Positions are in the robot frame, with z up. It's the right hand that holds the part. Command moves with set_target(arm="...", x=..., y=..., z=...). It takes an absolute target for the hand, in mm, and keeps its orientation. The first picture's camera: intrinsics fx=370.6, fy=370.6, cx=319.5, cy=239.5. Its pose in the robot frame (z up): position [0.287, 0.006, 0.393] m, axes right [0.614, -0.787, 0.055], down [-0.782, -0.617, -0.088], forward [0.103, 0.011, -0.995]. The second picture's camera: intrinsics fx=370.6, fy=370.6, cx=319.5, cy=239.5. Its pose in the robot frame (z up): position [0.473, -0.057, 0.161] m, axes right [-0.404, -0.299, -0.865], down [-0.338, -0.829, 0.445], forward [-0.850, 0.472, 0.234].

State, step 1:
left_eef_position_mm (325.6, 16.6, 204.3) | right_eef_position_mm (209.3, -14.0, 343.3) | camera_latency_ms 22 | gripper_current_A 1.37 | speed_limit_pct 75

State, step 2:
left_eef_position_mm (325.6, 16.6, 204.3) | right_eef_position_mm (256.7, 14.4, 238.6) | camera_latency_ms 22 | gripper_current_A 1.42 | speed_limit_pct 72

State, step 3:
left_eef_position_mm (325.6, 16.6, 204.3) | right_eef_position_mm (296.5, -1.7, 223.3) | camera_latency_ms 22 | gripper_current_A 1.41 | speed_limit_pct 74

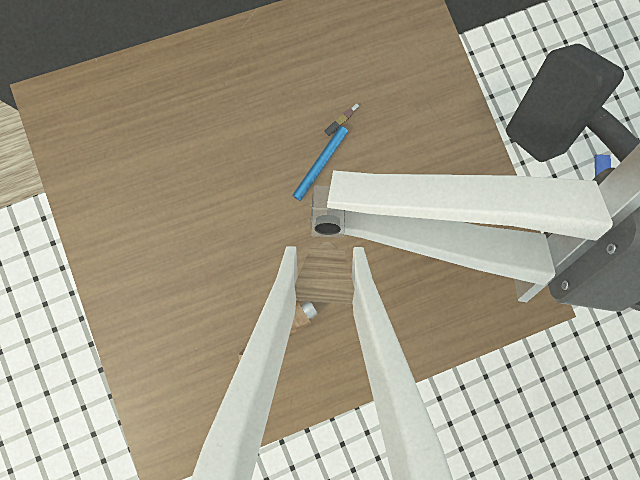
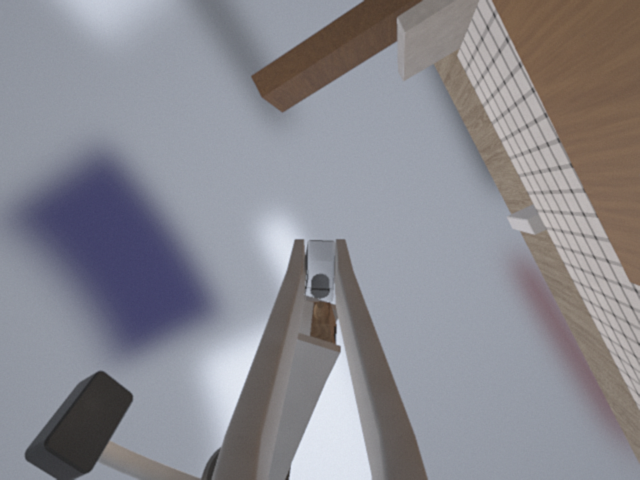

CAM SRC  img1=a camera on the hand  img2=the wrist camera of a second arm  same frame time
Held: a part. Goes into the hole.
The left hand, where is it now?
(325.6, 16.6, 204.3)
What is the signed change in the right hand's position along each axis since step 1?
(87.2, 12.3, -120.0)
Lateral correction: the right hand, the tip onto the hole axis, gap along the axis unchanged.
set_target(arm="right", x=296.4, y=-1.2, z=223.6)
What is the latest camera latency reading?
22 ms
